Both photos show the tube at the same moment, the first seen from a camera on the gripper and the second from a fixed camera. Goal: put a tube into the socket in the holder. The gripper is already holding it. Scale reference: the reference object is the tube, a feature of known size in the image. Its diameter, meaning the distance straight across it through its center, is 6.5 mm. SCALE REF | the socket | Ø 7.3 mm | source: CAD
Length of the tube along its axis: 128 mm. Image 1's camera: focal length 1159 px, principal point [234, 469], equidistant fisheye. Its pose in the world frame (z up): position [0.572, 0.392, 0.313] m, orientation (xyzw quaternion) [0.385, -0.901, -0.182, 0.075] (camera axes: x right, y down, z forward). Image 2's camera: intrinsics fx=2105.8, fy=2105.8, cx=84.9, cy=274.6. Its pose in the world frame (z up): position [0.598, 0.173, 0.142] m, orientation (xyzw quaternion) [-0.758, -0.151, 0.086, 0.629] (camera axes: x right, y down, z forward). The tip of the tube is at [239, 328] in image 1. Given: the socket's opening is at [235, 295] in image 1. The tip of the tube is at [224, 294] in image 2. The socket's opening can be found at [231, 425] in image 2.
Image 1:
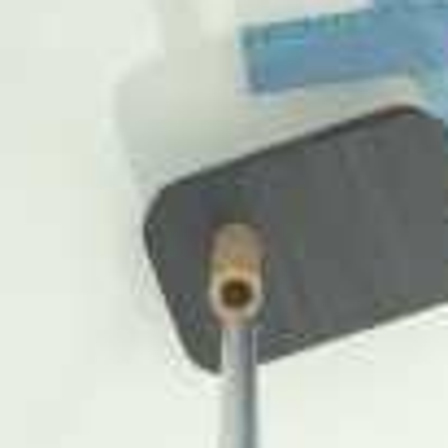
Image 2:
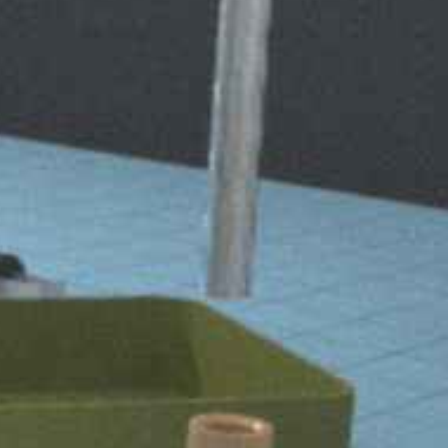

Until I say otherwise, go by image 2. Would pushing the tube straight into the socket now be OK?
Not yet. Move the tube 2.1 mm right and 1.7 mm to the near side. Then slide it straight in.
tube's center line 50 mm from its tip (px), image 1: [239, 412]
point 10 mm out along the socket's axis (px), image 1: [235, 306]
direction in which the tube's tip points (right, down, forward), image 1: [0.00, -0.39, 0.92]
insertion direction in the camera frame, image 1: [0.00, -0.39, 0.92]
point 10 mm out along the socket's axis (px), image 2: [236, 351]
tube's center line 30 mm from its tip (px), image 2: [241, 68]
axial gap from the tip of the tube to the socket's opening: 17.2 mm
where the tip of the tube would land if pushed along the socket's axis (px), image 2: [215, 420]
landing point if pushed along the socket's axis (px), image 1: [239, 306]
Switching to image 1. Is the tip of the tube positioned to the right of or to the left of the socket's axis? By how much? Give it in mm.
right, 0.9 mm
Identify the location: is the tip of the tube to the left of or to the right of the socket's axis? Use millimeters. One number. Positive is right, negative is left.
+0.9
